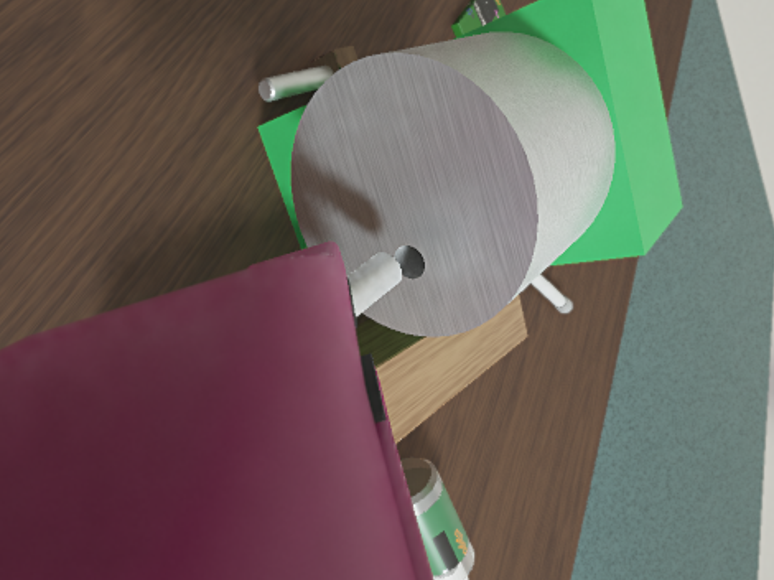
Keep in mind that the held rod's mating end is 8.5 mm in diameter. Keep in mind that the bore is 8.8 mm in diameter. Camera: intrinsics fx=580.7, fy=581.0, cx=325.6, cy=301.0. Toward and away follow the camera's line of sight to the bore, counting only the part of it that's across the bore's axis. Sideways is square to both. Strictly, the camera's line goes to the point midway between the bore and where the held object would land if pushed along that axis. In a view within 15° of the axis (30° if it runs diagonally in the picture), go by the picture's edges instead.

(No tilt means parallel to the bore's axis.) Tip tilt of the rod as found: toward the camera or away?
As found, the tip is tilted 16° toward the camera.
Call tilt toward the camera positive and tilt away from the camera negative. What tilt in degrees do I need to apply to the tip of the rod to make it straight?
-16°
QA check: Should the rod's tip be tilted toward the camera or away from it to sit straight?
The tip should be tilted 16° away from the camera.
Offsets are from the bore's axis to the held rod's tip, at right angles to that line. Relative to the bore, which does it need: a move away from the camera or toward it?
away
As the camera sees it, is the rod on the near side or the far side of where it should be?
the near side
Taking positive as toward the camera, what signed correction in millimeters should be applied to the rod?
-1.4 mm
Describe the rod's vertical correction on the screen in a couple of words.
Move it down
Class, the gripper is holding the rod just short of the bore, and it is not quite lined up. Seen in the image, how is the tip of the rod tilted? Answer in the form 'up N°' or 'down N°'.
up 5°
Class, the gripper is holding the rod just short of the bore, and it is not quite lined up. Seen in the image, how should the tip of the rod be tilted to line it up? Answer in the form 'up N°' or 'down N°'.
down 5°
